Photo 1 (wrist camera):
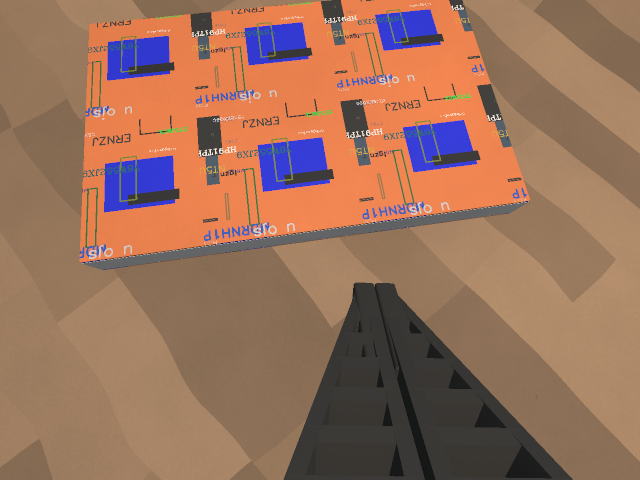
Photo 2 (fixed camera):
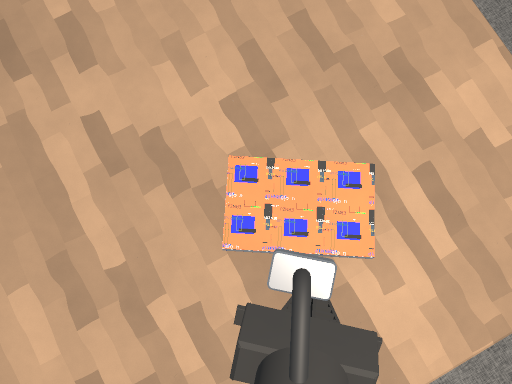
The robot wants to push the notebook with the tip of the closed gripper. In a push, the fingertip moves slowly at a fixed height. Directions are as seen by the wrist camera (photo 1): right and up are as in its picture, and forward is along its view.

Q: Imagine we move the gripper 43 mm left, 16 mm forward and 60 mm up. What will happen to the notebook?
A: It slides, and turns clockwise by about 20° (seen from above).
